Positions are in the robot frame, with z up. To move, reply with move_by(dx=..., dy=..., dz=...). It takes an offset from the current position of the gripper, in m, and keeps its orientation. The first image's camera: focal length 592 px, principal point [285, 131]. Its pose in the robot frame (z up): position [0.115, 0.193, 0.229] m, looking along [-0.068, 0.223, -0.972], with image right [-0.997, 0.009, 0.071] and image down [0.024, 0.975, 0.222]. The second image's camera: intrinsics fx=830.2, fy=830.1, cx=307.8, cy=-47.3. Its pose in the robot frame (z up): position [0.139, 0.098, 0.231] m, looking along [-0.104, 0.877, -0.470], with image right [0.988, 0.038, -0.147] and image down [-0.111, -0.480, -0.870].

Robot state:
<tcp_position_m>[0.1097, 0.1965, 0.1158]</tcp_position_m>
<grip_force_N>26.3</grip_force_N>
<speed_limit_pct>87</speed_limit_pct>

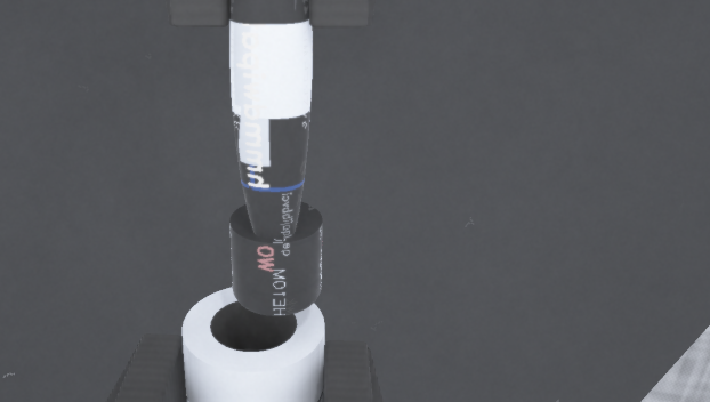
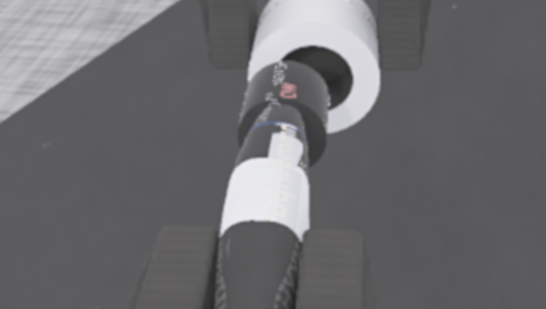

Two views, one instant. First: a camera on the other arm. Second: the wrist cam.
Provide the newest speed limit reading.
87%

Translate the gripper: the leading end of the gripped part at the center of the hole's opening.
move_by(dx=0.0054, dy=0.0106, dz=-0.0041)
